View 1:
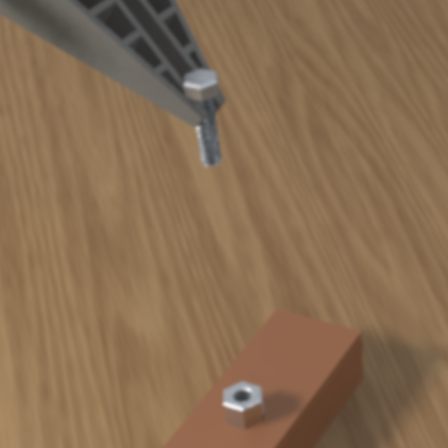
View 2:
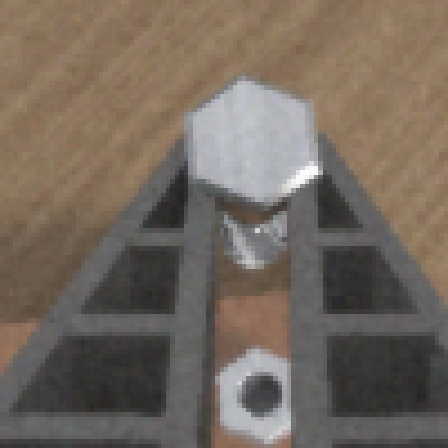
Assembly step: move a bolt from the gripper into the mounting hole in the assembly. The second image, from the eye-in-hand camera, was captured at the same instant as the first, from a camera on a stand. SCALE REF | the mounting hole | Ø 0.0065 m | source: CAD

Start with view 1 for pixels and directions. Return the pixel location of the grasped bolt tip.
(211, 161)
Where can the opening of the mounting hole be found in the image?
(242, 394)
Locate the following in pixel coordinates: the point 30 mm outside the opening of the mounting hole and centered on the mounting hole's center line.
(232, 324)
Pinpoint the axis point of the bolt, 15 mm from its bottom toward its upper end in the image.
(205, 113)
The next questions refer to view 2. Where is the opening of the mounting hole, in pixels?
(260, 394)
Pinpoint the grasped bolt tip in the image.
(254, 236)
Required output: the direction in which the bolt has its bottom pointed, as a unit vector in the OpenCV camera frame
[0.00, 0.27, 0.96]
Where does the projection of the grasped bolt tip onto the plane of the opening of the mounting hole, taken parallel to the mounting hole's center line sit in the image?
(260, 393)
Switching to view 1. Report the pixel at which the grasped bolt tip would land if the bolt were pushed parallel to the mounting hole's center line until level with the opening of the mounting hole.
(242, 394)
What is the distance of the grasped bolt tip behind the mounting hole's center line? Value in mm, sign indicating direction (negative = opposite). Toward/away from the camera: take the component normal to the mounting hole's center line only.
0.0
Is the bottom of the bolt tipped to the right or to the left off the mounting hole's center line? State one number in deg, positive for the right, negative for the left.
0
